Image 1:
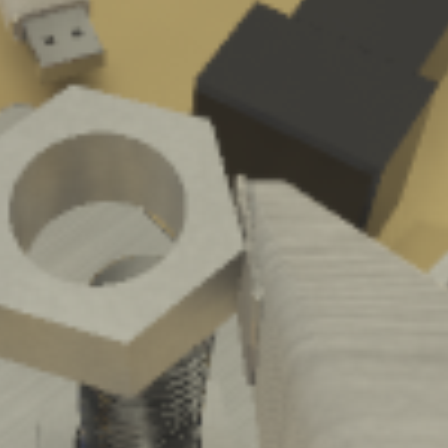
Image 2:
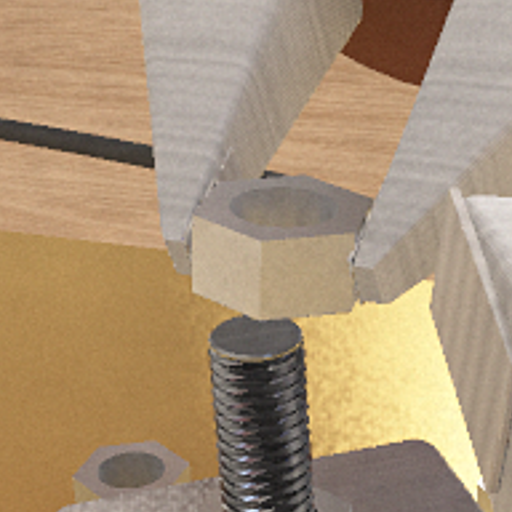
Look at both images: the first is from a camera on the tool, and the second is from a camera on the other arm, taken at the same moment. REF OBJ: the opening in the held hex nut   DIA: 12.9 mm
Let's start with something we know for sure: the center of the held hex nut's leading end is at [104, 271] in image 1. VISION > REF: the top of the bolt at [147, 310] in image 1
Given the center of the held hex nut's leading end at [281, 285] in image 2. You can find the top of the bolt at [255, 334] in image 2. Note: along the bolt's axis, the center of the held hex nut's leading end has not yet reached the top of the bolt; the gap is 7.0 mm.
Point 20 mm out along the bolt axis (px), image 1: [157, 167]
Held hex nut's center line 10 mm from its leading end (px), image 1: [97, 208]
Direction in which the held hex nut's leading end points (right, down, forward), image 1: [0.06, 0.50, 0.87]
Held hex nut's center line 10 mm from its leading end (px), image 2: [283, 208]
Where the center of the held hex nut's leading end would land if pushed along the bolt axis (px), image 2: [284, 336]
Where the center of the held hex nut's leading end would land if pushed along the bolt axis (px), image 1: [104, 316]
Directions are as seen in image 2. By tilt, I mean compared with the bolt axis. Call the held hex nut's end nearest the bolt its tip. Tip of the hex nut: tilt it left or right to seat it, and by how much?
Right by 5°
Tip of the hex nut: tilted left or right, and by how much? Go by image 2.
Left by 5°
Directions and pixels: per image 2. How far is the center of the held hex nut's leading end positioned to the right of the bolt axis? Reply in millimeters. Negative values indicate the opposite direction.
3.6
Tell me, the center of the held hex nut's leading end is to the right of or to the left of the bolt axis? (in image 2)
Right
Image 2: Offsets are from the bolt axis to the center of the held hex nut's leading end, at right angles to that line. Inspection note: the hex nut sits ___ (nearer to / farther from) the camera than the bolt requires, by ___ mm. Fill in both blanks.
Nearer to, 1.0 mm
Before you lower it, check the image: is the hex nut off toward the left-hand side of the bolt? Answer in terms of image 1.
Yes
